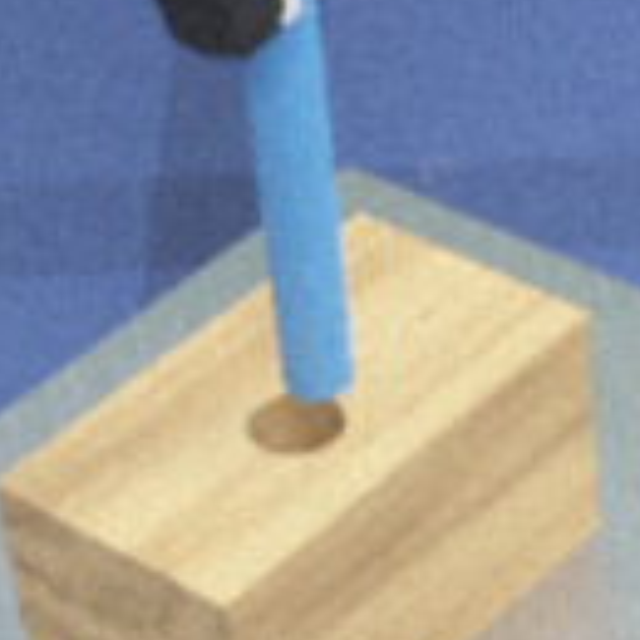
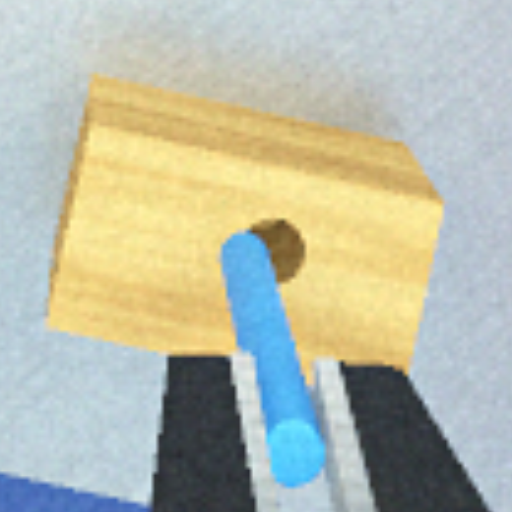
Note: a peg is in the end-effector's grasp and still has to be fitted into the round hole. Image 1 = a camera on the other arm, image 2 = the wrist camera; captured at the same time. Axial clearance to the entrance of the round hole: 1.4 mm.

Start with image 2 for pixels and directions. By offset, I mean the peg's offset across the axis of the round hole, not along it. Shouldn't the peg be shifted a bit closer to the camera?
No

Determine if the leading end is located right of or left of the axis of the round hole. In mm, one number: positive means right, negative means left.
-2.9

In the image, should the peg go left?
No
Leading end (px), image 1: (318, 380)
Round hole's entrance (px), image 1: (295, 424)
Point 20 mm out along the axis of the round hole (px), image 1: (264, 166)
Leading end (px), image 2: (243, 255)
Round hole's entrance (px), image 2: (272, 251)
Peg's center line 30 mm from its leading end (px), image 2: (280, 404)
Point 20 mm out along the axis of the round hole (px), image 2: (299, 341)
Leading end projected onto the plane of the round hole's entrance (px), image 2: (242, 250)
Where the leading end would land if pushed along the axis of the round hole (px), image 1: (320, 397)
